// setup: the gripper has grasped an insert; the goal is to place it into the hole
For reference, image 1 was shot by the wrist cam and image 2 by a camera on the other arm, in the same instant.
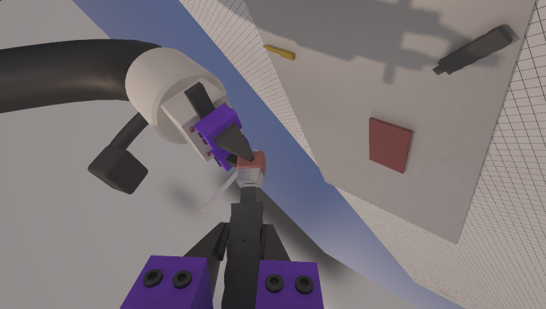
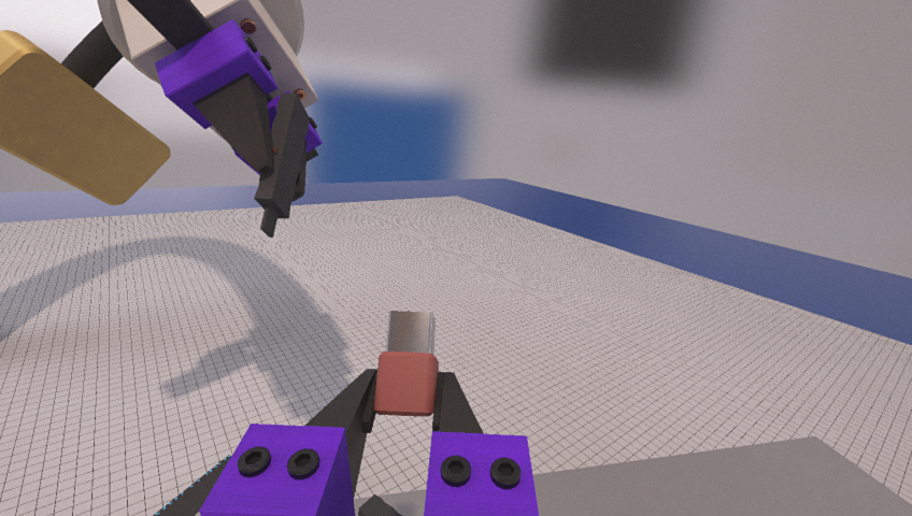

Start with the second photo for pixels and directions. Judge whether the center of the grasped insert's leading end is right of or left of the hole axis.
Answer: left

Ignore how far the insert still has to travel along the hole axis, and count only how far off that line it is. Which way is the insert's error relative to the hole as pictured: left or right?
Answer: Left

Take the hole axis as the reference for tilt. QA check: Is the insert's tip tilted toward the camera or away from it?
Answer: The tip is tilted 3° toward the camera.

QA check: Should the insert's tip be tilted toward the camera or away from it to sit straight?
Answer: The tip should be tilted 3° away from the camera.

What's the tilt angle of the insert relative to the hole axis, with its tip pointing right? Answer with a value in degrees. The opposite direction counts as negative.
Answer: -1

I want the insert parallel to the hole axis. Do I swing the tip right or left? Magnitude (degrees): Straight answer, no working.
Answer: right, 1 degree

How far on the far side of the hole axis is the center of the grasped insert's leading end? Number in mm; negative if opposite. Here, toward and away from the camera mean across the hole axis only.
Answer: 30.3

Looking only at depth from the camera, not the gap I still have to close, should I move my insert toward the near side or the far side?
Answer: Toward the near side.

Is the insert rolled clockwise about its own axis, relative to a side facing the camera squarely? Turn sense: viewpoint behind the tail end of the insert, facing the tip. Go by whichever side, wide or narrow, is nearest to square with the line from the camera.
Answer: yes

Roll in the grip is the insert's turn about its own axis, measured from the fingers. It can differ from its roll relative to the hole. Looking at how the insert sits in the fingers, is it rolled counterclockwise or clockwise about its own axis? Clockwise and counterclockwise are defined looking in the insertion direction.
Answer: counterclockwise
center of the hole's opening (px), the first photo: (249, 184)
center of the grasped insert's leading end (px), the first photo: (248, 187)
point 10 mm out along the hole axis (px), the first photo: (247, 197)
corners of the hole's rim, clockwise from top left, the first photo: (243, 183), (254, 183), (255, 184), (244, 185)
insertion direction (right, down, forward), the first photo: [0.06, -0.83, 0.55]
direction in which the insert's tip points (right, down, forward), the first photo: [0.00, -0.83, 0.56]
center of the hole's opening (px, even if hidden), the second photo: (414, 317)
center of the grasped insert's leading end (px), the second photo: (266, 233)
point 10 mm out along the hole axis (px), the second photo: (416, 280)
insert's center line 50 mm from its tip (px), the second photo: (295, 109)
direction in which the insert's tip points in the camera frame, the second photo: [-0.04, 0.93, -0.36]
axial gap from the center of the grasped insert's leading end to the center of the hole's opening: 27.7 mm
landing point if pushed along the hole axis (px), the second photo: (250, 319)
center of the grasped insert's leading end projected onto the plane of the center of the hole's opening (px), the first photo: (254, 139)
